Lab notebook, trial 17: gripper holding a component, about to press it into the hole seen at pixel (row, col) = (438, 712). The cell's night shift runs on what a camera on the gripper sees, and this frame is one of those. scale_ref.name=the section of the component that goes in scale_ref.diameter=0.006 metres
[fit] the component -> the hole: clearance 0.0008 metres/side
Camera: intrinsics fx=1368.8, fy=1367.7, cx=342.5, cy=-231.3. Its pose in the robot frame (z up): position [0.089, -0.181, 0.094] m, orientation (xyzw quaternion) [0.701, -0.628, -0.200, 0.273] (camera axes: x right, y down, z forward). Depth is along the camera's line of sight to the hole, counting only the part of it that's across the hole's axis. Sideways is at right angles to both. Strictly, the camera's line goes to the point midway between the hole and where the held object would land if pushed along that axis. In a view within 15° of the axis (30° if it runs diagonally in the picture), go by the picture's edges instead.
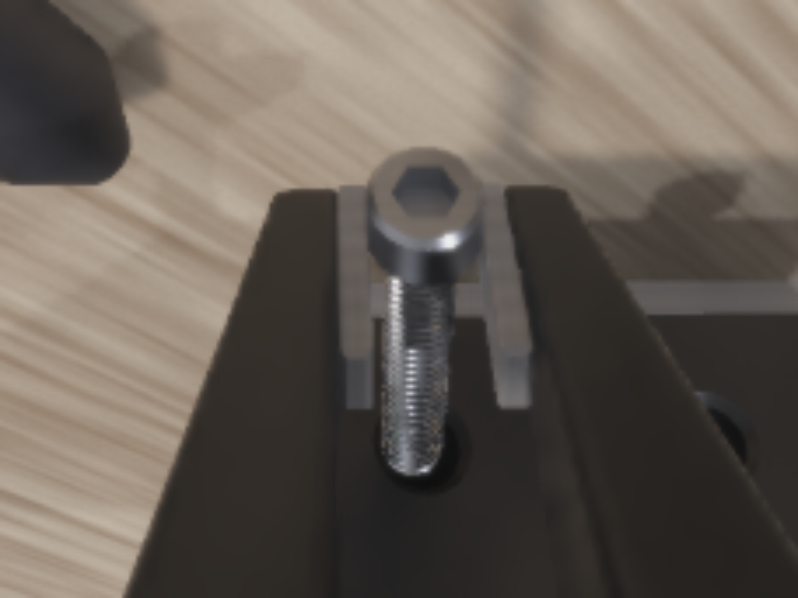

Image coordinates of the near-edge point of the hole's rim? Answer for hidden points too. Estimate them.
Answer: [700, 472]
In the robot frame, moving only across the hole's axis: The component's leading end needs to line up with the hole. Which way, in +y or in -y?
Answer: -y
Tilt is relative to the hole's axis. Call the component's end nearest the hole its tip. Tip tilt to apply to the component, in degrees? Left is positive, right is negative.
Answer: +5°
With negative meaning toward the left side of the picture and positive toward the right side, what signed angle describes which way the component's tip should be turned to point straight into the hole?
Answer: -5°
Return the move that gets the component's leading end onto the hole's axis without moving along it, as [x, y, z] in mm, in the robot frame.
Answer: [1.0, -30.1, -0.3]
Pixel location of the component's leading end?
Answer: [411, 445]
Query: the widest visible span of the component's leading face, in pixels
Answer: 61
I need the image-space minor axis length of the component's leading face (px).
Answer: 59
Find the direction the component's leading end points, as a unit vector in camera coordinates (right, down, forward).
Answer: [0.00, 0.78, 0.63]
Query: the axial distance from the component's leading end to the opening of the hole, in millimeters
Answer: 0.4
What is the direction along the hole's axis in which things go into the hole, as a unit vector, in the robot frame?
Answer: [-1.00, -0.03, 0.00]
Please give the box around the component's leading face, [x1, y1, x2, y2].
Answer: [381, 415, 441, 475]
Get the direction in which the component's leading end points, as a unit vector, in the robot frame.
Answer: [-0.99, -0.14, 0.01]
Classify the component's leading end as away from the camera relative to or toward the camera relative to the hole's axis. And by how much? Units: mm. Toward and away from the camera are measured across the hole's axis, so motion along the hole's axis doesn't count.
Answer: 16.4 mm toward
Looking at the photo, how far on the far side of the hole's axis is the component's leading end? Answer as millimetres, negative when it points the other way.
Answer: -16.4
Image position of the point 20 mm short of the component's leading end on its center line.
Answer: [417, 337]
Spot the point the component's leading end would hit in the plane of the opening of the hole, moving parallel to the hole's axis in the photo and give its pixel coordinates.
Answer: [411, 447]
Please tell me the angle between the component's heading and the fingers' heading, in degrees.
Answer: 70
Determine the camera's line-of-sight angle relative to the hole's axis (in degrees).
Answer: 31
